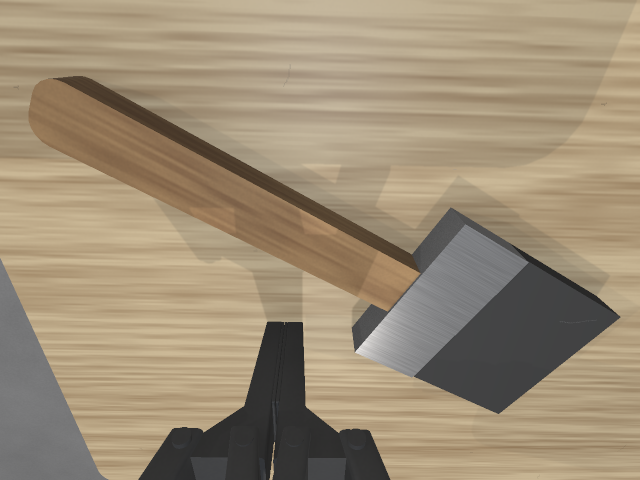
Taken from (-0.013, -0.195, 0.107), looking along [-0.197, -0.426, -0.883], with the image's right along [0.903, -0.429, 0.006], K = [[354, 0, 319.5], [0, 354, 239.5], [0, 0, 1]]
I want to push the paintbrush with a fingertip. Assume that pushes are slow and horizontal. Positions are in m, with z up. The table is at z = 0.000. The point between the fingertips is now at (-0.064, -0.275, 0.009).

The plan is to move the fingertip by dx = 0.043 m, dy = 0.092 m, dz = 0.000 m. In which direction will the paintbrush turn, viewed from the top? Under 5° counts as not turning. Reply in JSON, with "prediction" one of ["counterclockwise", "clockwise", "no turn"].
{"prediction": "clockwise"}
